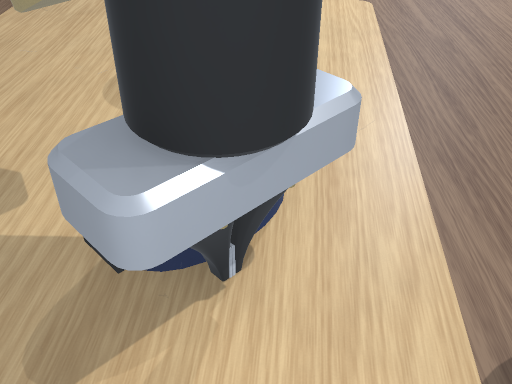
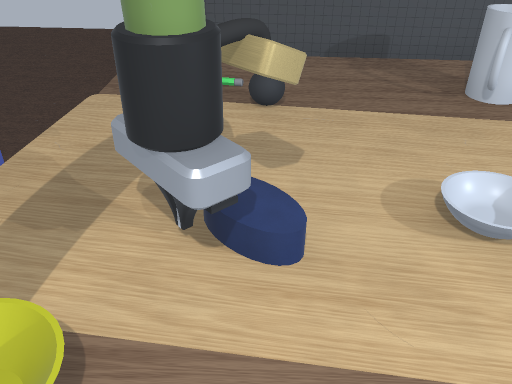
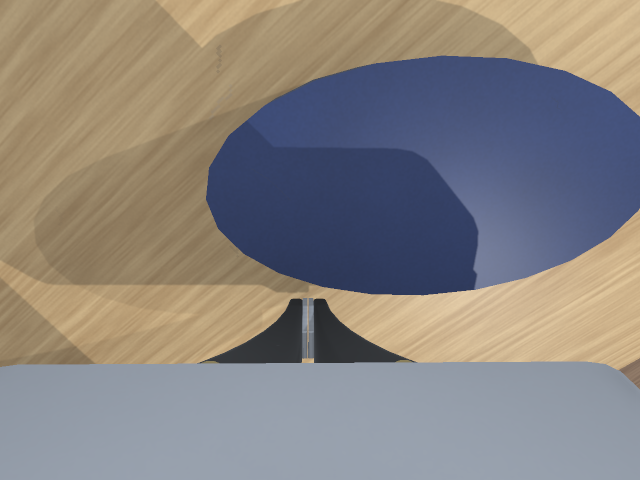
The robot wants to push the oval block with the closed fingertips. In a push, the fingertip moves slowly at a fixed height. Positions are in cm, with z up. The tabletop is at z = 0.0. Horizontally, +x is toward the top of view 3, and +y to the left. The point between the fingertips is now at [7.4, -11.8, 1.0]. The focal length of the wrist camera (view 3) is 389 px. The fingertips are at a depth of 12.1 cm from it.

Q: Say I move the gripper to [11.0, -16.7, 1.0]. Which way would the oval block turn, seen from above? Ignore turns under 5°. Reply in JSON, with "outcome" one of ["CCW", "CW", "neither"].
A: {"outcome": "CCW"}
